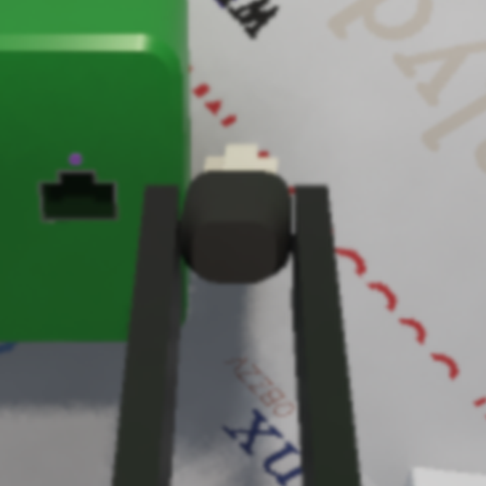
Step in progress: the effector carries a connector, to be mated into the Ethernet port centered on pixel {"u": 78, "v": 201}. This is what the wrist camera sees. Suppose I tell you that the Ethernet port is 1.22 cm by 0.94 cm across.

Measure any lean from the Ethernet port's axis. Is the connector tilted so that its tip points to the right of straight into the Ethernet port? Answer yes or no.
yes
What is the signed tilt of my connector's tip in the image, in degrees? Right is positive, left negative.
4°
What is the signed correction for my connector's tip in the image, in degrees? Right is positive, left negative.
-4°
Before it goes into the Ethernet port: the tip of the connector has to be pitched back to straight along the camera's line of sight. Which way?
Toward the lens
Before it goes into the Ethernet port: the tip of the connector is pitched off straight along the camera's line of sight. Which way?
Away from the lens
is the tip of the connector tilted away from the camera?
yes
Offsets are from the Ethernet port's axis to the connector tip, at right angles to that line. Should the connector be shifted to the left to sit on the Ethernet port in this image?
Yes
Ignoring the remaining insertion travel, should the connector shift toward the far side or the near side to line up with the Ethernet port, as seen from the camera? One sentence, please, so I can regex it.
It should shift toward the far side.
